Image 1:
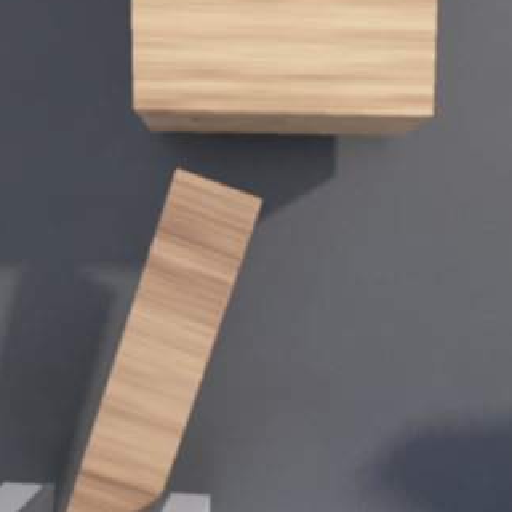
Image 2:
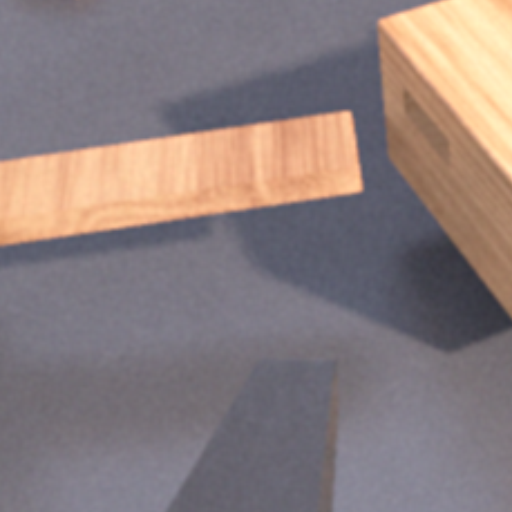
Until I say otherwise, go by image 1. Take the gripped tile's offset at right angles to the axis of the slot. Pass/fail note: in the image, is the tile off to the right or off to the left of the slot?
Off to the left

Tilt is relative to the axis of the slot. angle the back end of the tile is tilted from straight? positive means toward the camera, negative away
-3°

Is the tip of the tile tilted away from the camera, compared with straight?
No

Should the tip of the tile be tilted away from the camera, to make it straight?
Yes

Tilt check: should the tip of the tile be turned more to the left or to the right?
left

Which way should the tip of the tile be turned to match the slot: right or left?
Left

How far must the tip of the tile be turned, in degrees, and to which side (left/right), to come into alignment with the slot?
19 degrees, left

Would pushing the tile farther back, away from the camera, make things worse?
Yes

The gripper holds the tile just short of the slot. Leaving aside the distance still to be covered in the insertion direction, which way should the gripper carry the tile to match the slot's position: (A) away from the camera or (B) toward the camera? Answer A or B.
B
